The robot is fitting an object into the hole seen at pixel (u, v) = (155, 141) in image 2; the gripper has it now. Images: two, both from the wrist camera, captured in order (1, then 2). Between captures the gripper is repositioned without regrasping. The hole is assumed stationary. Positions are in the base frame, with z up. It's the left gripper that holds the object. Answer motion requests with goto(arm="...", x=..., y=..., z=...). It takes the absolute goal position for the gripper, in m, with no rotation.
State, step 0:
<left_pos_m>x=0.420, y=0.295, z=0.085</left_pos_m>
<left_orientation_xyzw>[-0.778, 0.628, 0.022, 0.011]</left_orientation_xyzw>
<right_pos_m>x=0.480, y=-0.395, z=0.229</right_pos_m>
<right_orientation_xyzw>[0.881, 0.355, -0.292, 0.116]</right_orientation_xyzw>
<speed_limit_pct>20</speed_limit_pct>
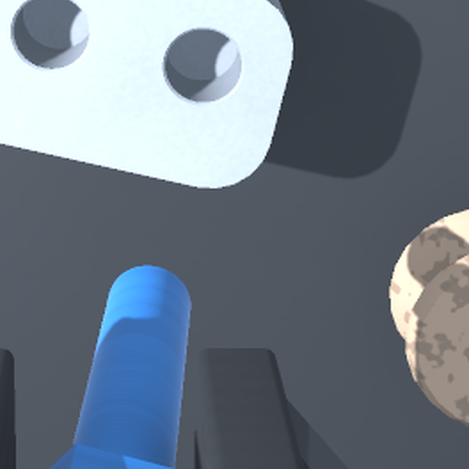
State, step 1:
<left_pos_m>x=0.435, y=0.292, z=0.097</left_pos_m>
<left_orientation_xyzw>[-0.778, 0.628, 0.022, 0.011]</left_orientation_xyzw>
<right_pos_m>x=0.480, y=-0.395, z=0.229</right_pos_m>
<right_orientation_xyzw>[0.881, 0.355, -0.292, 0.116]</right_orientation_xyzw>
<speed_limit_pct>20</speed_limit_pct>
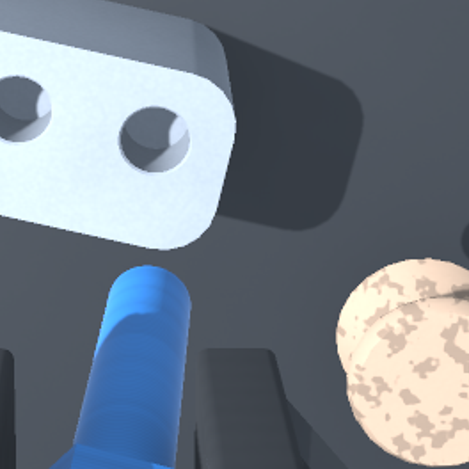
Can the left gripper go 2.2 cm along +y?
goto(arm="left", x=0.435, y=0.314, z=0.097)

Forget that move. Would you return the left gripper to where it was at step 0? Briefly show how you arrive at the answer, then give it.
Now at x=0.435, y=0.292, z=0.097
Move by x=-0.015, y=0.003, z=-0.012
x: 0.435 - 0.015 = 0.420
y: 0.292 + 0.003 = 0.295
z: 0.097 - 0.012 = 0.085
Answer: goto(arm="left", x=0.420, y=0.295, z=0.085)
